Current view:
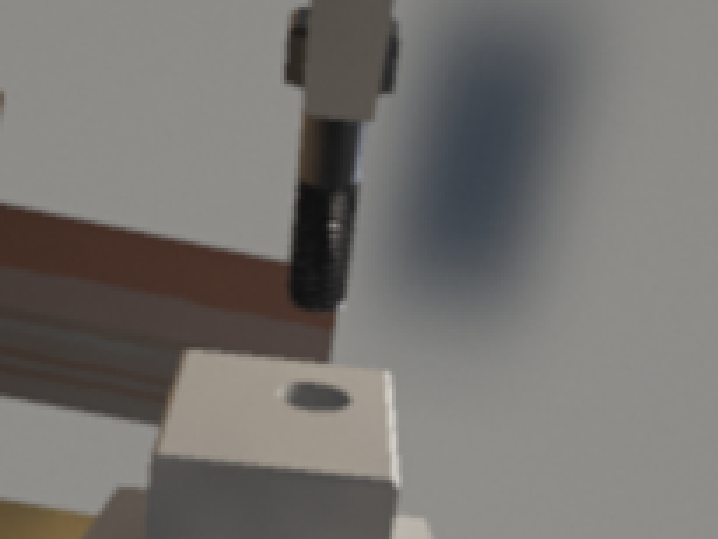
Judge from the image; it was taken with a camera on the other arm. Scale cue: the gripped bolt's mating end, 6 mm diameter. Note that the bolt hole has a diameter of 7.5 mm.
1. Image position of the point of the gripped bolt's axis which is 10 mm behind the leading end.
(325, 200)
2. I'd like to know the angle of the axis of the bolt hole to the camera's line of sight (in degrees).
68°
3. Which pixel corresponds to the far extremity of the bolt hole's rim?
(315, 382)
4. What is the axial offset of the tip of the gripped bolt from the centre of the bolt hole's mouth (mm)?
10.5 mm
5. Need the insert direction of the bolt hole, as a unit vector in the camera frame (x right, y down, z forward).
[-0.10, 0.87, 0.48]
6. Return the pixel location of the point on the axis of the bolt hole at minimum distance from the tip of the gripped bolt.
(326, 295)
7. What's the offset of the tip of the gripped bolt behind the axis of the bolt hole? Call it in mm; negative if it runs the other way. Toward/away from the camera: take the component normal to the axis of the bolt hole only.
-1.3
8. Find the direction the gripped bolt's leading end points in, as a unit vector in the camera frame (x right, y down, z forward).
[-0.08, 0.78, 0.62]
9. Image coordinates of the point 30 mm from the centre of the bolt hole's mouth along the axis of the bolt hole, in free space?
(352, 85)
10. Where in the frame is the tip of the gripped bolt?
(315, 299)
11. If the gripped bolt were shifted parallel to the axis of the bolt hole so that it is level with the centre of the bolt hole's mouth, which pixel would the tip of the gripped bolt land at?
(303, 400)
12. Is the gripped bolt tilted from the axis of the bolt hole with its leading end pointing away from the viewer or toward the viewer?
Away
